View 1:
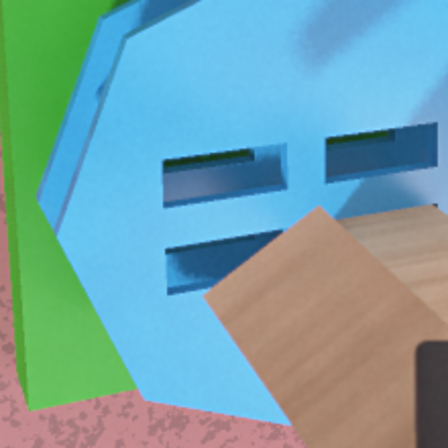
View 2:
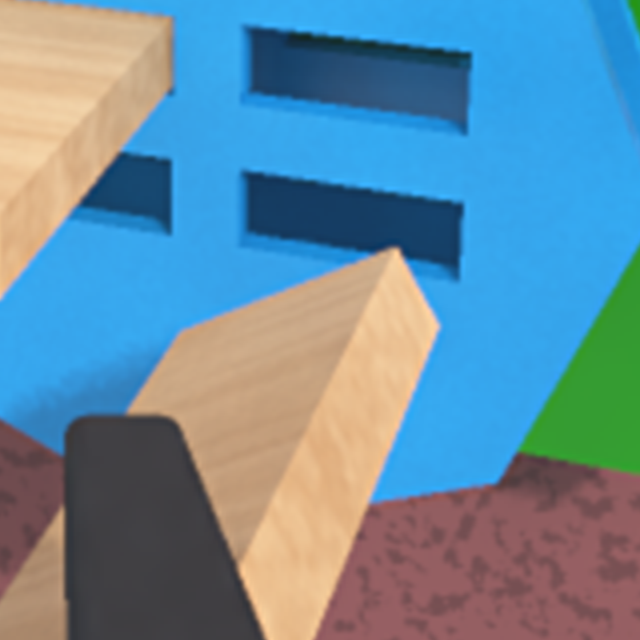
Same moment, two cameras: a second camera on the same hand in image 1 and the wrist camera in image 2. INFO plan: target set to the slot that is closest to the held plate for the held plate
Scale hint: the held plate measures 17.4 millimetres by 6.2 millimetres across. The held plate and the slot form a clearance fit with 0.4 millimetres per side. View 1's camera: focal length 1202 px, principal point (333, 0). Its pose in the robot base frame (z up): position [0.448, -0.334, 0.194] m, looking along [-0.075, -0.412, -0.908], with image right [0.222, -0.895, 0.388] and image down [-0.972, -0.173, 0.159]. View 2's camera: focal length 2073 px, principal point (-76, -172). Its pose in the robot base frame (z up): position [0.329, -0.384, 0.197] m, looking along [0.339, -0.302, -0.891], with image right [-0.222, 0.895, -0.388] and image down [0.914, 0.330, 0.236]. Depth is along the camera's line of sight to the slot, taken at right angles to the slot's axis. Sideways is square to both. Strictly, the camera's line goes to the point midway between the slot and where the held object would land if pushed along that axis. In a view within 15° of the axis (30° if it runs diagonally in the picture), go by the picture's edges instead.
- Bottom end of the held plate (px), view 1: (273, 267)
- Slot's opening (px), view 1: (226, 175)
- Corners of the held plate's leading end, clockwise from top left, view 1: (201, 295), (318, 204), (342, 240), (228, 331)
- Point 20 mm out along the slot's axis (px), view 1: (275, 222)
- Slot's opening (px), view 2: (347, 225)
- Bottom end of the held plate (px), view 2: (307, 327)
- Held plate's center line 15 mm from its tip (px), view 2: (254, 425)
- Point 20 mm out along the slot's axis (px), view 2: (291, 336)
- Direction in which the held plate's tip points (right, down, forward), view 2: [0.39, -0.20, 0.90]
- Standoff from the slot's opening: 25.1 mm
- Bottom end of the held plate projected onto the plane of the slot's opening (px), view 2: (376, 187)
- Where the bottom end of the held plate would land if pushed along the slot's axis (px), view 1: (211, 202)
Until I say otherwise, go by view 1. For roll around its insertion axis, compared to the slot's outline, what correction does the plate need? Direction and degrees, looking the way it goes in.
Clockwise 31.2°
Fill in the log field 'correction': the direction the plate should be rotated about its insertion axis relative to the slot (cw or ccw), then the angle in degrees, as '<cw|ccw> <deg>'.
cw 31.2
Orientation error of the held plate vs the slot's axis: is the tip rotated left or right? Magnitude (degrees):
Left, 0.2°
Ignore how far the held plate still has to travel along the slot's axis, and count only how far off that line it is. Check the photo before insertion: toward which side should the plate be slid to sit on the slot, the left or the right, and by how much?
The right, 2.2 mm
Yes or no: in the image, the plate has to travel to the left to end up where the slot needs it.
No
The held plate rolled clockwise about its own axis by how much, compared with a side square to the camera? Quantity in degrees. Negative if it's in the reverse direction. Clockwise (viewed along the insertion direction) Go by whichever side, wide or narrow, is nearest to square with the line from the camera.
5.0
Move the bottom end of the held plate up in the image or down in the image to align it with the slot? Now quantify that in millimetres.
Up, 3.7 mm
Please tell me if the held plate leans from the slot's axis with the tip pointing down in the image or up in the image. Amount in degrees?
Up, 2.3°
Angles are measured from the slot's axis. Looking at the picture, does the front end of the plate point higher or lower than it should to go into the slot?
higher
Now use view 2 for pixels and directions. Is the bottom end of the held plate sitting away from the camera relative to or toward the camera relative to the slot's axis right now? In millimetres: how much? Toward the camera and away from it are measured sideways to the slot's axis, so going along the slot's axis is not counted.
Toward, 4.2 mm
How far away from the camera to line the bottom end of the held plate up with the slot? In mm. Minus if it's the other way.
4.2
